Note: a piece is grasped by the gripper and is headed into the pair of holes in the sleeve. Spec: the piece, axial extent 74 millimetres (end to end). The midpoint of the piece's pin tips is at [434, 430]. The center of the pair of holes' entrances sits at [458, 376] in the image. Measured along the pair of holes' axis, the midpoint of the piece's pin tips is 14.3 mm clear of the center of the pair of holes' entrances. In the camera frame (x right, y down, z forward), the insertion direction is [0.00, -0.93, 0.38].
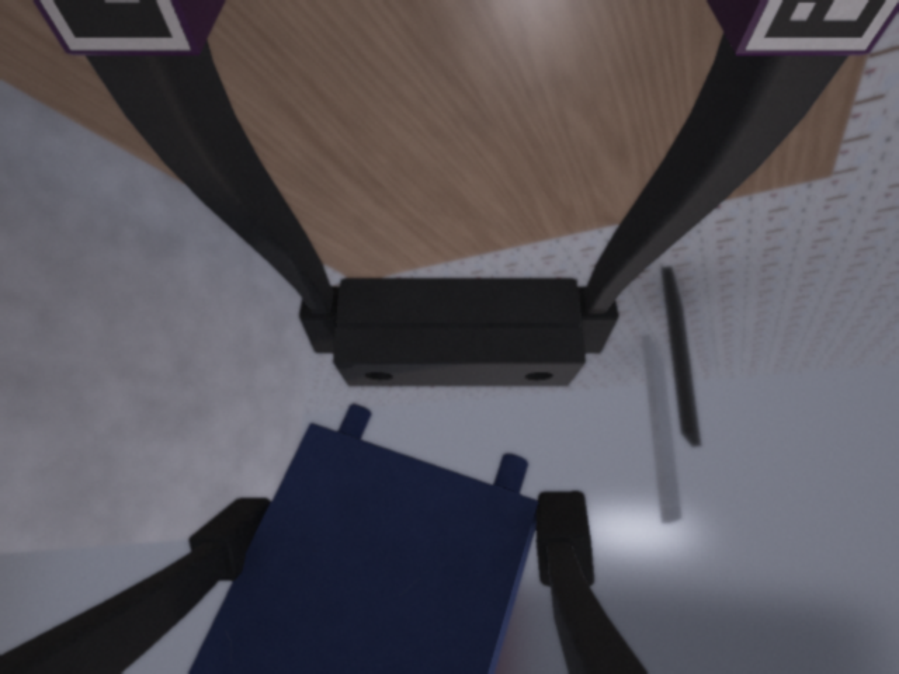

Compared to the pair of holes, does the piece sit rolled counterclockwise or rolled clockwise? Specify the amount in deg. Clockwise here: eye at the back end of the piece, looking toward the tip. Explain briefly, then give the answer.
Across its tip, its midline runs from [351, 404] to [529, 461]
Matched to the pair of holes, that would run from [345, 397] to [528, 465]
So it's rolled about 13° counterclockwise
So: 13 degrees counterclockwise

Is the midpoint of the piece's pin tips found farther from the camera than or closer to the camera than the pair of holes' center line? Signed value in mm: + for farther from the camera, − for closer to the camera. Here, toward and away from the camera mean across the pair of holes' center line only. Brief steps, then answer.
Tip at [434, 430], pair of holes at [458, 376]
Gap along the axis ≈ 14.3 mm
Pushed straight in, it lands at [435, 373]
Its miss has a component of 3.0 px closer to the camera
Scale that way ≈ 1.23 px/mm
Offset = 3.0 / 1.23 = 2.4 mm
So: -2.4

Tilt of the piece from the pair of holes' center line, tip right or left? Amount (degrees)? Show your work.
Tip at [434, 430]
30 mm back along its center line: [384, 559]
If it were straight, that would be at [433, 569]
The difference has a component of 48.7 px left
At about 4.64 px/mm, that's 48.7 / 4.64 = 10.5 mm
Its back end leans asin(10.5 / 30) = 20° that way, so its tip points right
So: 20 degrees right

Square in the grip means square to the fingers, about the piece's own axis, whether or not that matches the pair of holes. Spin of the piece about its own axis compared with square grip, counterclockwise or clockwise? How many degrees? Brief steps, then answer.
Across its tip, its midline runs from [351, 404] to [529, 461]
Square in the fingers, that would run from [352, 404] to [529, 460]
So it's rolled about 1° clockwise
So: 1 degree clockwise

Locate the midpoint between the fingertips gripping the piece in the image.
[399, 514]

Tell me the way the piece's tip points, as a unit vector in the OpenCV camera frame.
[0.35, -0.86, 0.37]

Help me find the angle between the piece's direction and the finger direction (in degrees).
55
